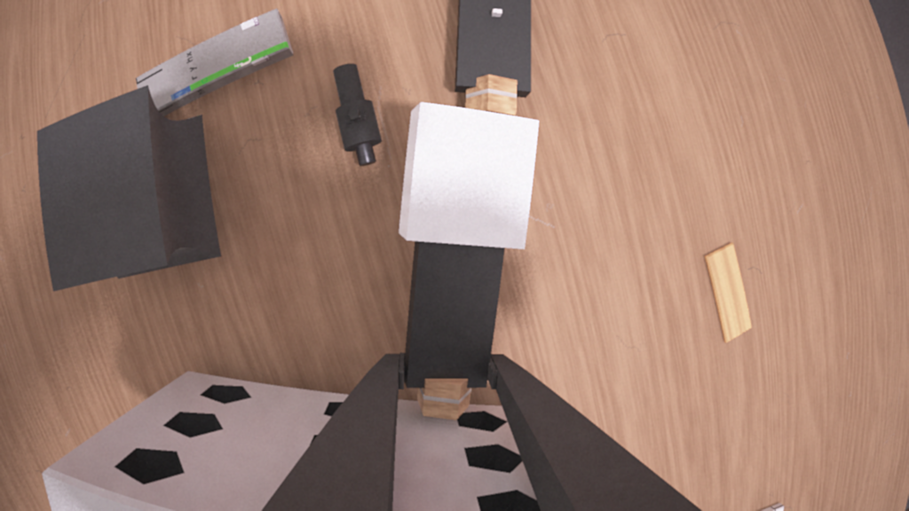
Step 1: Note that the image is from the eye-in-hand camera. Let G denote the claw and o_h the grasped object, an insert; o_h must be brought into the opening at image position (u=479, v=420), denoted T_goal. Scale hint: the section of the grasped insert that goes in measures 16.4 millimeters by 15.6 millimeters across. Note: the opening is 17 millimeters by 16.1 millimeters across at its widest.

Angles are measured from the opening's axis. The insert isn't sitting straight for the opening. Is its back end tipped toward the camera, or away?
Toward
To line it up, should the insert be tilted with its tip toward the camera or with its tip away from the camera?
Tilt it 5° with its tip toward the camera.
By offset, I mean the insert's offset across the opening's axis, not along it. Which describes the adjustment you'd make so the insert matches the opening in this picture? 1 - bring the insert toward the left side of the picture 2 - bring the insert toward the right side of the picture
2
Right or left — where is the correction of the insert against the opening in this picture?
Right
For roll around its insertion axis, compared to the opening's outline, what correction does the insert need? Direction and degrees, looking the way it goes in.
Clockwise 9°
